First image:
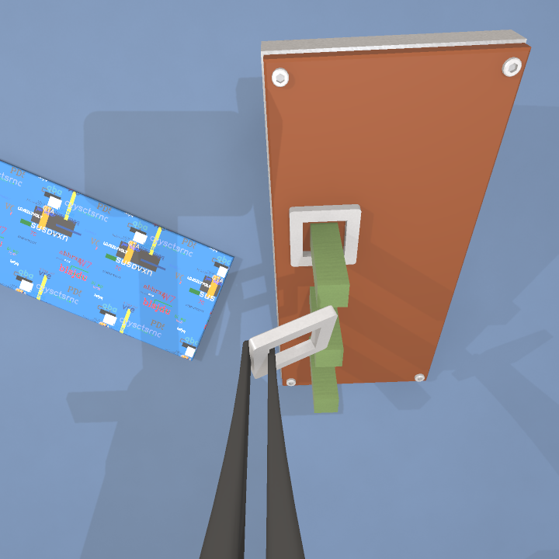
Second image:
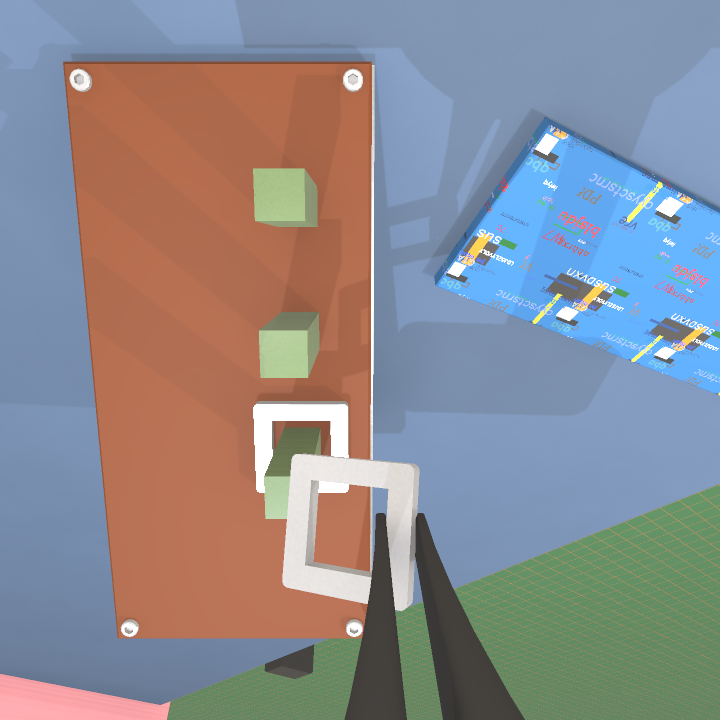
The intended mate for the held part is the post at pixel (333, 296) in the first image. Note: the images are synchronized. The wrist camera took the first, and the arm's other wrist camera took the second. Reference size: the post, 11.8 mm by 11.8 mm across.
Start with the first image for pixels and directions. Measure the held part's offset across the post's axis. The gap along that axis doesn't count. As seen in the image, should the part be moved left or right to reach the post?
Right
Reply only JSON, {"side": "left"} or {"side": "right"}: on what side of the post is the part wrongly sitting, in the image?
{"side": "left"}
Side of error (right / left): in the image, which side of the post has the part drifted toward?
Left
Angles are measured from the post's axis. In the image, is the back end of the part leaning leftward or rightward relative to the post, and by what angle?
Rightward, 22°
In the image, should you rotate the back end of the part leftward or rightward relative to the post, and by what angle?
Leftward, 22°
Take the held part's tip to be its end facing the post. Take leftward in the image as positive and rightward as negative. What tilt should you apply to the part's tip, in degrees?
-22°
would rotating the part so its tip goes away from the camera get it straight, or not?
yes
